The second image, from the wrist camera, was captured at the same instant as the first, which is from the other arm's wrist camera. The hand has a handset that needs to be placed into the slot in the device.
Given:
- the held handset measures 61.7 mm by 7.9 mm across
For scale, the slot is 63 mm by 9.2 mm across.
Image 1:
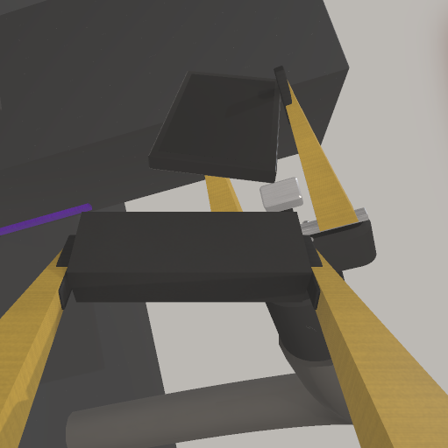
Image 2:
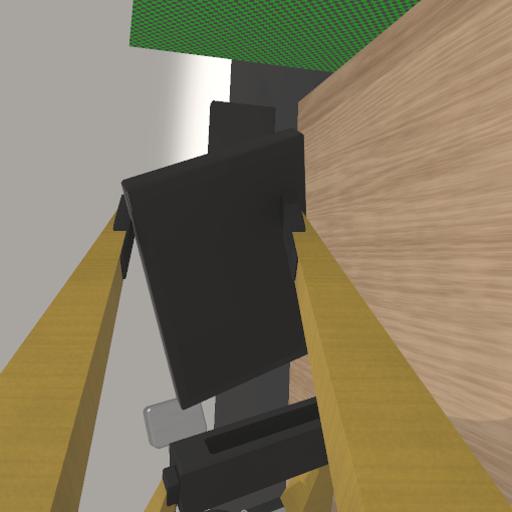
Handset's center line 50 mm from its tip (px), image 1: x=223, y=120
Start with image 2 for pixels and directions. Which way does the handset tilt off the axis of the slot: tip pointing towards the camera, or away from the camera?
Away
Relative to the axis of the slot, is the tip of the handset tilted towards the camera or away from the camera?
Away
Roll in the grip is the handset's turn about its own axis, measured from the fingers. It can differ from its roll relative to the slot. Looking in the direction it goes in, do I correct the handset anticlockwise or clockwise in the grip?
clockwise
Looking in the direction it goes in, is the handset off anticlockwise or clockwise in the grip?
anticlockwise
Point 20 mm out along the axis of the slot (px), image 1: x=177, y=193
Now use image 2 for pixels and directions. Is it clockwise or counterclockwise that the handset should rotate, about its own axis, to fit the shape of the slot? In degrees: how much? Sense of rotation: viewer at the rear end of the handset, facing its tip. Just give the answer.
Clockwise, 1°
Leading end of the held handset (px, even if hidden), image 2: x=245, y=374
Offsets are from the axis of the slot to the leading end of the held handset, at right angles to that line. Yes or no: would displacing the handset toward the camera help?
No
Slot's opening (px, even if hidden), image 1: x=176, y=225
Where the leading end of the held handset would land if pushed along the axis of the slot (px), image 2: x=241, y=442
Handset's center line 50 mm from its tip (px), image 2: x=233, y=287
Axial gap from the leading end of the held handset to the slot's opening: 41.5 mm
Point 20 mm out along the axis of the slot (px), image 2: x=270, y=396
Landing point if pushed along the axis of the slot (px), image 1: x=214, y=232
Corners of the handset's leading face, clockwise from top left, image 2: x=177, y=397, x=301, y=343, x=309, y=353, x=183, y=409
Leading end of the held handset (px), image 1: x=210, y=169
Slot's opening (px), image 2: x=267, y=426
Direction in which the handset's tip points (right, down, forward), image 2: [0.14, 0.84, 0.53]
